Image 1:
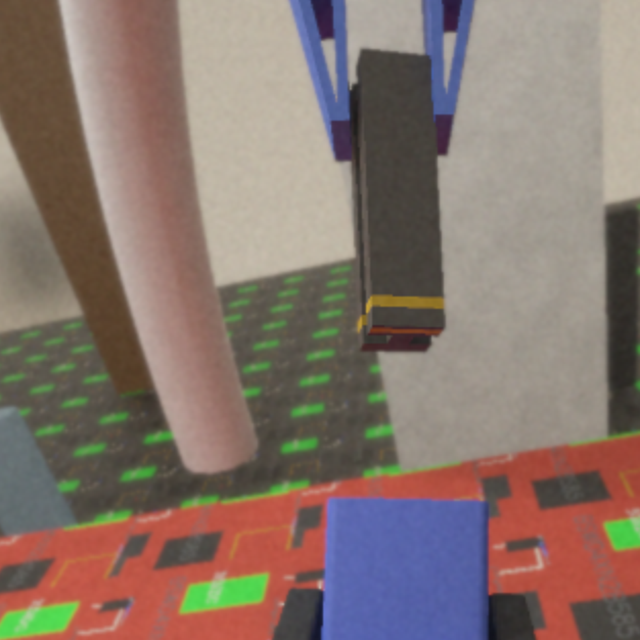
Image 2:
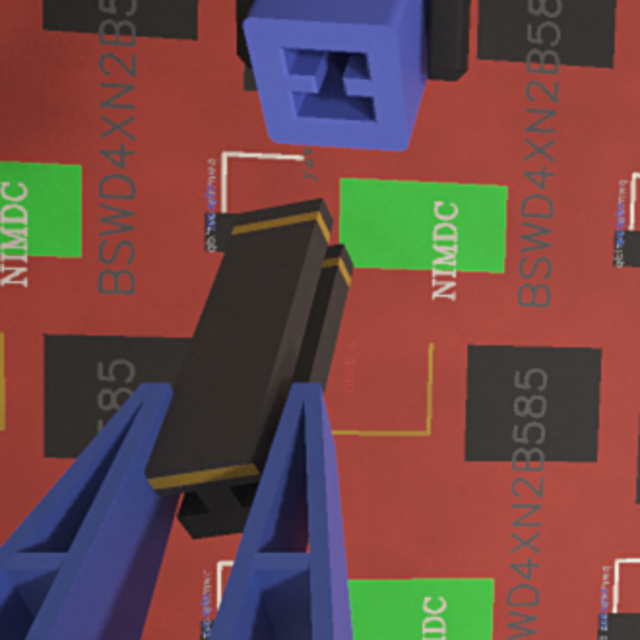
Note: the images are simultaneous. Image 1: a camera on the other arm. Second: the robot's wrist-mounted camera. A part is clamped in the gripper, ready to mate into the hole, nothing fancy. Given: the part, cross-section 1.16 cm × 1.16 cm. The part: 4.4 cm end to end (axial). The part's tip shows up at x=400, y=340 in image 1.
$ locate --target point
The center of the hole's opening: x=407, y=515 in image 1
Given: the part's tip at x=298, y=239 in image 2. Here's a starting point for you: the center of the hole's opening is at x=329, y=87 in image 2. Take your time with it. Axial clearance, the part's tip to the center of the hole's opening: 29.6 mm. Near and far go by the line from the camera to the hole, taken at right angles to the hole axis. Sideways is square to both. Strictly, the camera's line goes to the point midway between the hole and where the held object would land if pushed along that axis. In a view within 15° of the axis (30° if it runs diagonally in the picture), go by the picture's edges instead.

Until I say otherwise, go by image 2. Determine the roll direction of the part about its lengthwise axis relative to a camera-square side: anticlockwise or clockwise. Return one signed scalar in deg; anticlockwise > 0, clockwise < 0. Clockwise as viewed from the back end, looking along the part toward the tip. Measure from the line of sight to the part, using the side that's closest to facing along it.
35.0
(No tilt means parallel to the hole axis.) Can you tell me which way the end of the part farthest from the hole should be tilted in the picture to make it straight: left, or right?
Left
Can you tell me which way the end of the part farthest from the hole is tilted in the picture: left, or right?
Right
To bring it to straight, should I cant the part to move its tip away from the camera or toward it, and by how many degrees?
Tip toward the camera, 6.2°
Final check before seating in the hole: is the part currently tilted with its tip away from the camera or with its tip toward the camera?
It is tilted with its tip 6.2° away from the camera.
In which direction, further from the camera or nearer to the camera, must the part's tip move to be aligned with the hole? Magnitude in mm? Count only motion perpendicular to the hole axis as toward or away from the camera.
2.6 mm nearer
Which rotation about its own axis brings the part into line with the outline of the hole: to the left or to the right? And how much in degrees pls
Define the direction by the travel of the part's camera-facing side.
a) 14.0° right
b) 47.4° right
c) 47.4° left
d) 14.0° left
a
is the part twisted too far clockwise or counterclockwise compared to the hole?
counterclockwise
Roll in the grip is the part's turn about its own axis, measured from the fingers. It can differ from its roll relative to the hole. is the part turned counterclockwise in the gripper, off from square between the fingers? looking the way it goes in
yes
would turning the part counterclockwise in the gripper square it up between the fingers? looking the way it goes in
no
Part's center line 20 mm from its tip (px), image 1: x=395, y=219
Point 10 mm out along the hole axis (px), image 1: x=409, y=451
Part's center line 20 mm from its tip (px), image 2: x=267, y=341
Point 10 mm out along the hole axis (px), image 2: x=313, y=128
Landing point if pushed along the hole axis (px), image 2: x=345, y=108
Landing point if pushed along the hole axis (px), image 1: x=395, y=519
